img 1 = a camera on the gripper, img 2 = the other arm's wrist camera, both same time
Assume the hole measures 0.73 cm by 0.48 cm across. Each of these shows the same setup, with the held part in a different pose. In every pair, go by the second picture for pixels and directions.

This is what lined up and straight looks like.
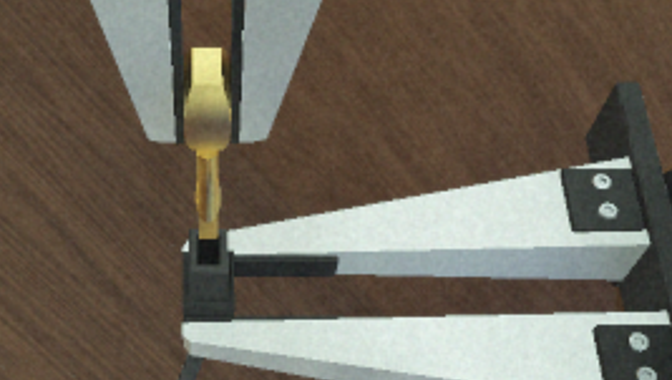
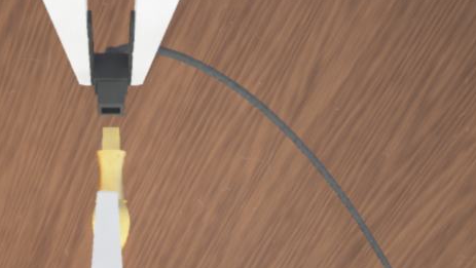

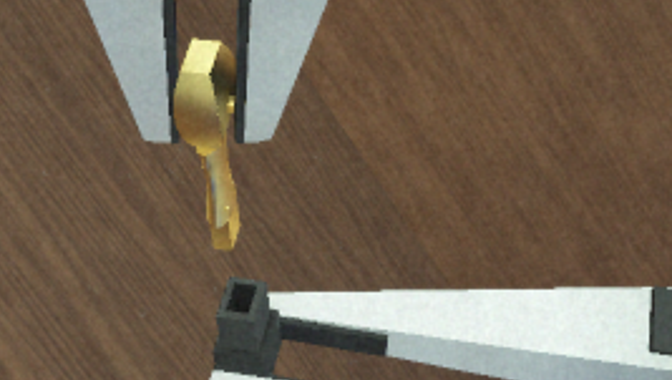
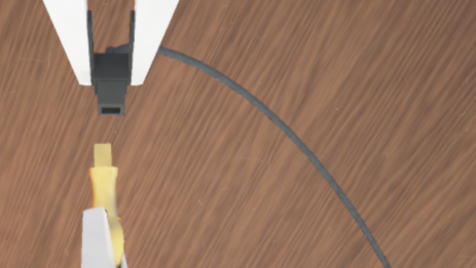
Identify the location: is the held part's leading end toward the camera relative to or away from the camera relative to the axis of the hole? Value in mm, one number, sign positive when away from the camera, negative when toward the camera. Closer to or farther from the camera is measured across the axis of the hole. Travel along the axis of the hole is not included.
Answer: 2.5
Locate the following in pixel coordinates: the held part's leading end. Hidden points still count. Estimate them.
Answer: [102, 145]
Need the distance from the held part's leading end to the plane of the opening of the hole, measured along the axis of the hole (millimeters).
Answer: 14.5
